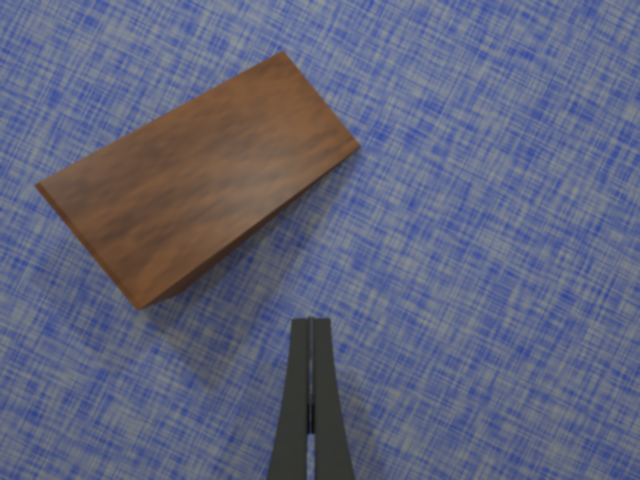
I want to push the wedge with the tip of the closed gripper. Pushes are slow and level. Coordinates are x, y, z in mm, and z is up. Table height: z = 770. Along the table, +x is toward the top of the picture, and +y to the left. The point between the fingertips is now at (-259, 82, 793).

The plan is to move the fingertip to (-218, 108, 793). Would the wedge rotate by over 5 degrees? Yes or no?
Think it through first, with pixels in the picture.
The push goes from (311, 332) to (240, 216).
In the picture, it goes mostly up.
The center of mass is at (196, 190). Projected to the push's height, it's at (189, 186).
The push's line passes right of the center of mass.
Pushing up, right of the center of mass, turns it counterclockwise.
Answer: Yes

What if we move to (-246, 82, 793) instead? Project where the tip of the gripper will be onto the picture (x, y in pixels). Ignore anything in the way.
(311, 294)

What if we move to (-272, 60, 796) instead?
(373, 369)

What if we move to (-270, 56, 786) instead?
(381, 356)
